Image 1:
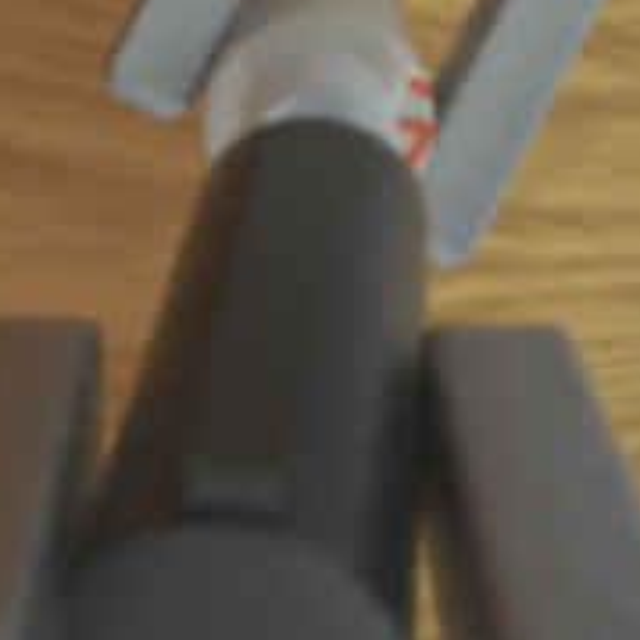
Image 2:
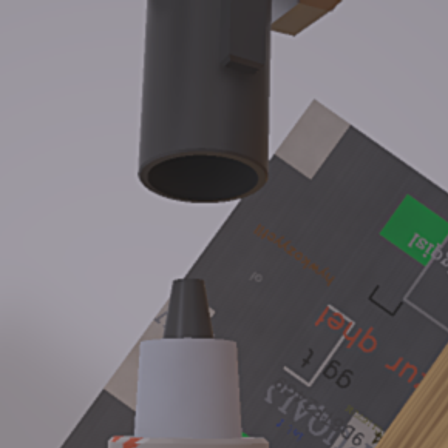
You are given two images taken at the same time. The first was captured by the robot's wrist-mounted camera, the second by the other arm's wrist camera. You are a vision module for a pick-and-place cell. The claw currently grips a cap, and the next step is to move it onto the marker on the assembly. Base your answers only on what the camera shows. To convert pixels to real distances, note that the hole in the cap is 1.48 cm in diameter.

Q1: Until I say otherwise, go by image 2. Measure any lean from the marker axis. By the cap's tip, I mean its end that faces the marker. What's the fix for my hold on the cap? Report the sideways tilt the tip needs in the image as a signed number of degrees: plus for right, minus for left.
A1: 2°
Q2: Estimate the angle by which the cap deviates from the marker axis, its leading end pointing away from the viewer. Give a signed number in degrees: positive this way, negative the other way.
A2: -7
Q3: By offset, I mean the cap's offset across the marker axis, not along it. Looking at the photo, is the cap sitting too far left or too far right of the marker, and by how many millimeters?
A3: Too far right, 1.8 mm
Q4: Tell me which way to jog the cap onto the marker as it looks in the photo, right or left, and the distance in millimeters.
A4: Left, 1.8 millimeters
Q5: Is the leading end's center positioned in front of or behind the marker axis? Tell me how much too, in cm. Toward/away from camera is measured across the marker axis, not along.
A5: in front, 0.04 cm
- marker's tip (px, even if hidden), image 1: (324, 190)
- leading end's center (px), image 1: (311, 225)
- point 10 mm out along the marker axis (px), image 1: (328, 227)
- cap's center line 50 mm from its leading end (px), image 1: (241, 610)
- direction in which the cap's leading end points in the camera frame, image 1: [0.16, -0.33, 0.93]
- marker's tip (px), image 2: (188, 281)
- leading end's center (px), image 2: (202, 179)
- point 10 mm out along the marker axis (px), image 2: (188, 207)
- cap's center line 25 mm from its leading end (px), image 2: (208, 10)
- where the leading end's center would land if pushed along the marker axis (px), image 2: (202, 280)
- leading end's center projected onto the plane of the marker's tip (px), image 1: (307, 175)
